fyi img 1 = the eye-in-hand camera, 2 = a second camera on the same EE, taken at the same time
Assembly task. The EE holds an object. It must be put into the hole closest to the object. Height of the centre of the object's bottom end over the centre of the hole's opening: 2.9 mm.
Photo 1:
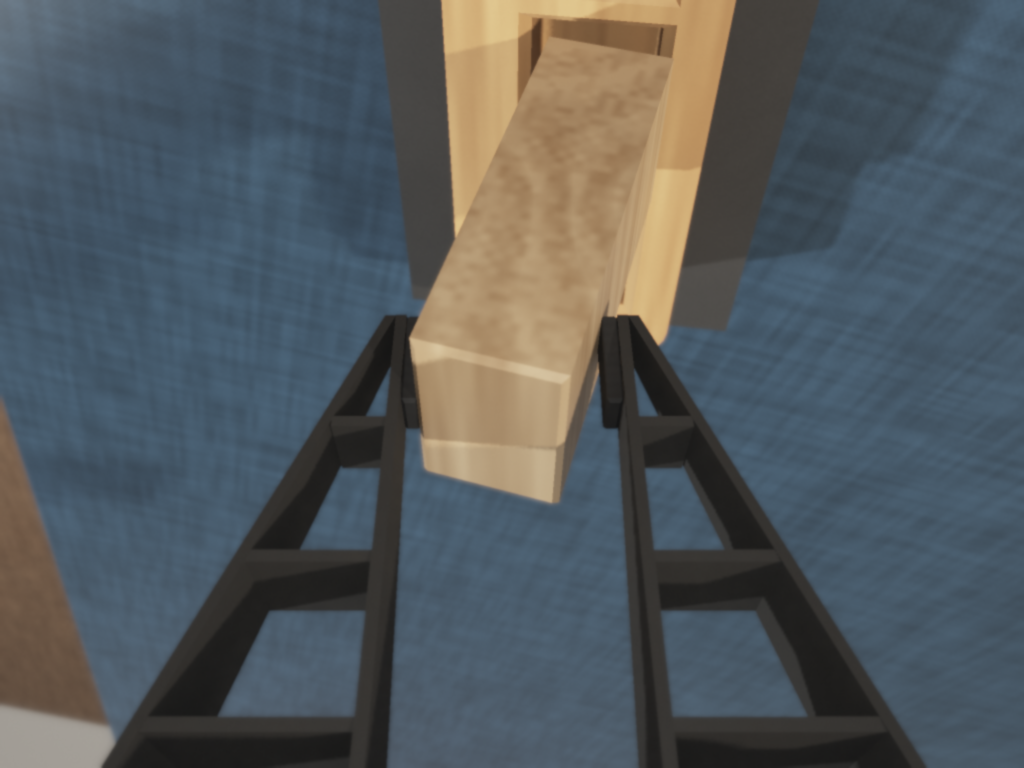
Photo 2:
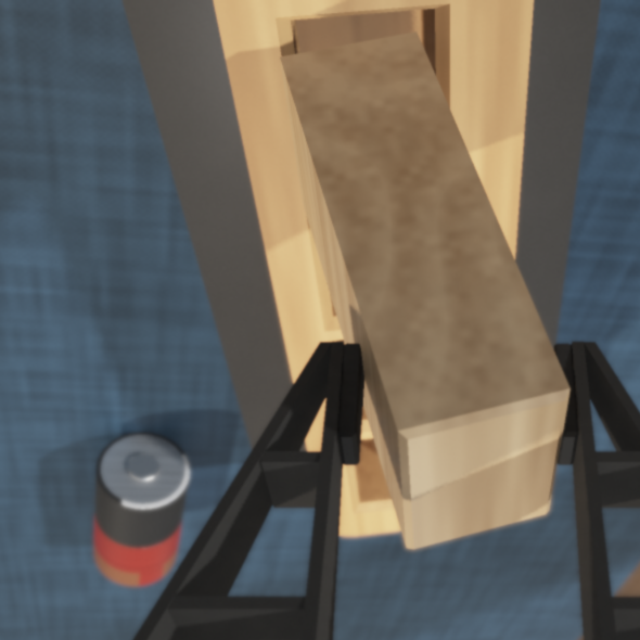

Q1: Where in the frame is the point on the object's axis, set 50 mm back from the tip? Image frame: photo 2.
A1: (444, 369)
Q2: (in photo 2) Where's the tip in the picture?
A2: (354, 119)
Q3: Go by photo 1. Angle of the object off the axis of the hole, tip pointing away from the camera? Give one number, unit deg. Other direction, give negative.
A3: +1
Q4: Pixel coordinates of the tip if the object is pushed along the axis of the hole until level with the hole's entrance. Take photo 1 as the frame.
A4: (605, 109)
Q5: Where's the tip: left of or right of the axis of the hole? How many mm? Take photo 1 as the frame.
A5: right, 2.7 mm
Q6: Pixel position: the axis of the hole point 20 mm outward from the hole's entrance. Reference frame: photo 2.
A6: (382, 195)
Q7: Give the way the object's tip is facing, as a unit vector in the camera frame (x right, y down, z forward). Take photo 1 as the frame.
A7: [0.28, -0.76, 0.58]
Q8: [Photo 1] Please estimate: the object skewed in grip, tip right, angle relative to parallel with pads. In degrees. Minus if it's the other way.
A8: +17
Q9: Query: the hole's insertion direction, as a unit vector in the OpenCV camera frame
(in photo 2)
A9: [-0.13, -0.82, 0.56]
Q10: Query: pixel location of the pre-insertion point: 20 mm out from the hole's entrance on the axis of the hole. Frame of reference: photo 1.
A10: (579, 186)
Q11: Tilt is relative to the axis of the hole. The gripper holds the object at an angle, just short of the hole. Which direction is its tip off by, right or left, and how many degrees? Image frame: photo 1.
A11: Right, 9 degrees
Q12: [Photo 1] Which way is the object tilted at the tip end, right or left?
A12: Right
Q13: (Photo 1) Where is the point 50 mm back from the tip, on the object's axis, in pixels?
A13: (524, 333)
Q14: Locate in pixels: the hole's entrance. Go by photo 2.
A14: (370, 106)
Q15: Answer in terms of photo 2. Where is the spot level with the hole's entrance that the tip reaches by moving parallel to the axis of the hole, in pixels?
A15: (353, 107)
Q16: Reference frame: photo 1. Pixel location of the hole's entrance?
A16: (590, 107)
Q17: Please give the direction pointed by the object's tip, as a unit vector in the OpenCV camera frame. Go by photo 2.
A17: [-0.28, -0.80, 0.52]
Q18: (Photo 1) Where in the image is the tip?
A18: (604, 120)
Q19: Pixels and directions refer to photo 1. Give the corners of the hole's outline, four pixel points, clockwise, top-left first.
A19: (530, 24), (663, 35), (642, 179), (527, 169)
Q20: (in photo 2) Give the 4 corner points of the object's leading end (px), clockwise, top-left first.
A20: (285, 57), (409, 33), (414, 172), (306, 195)
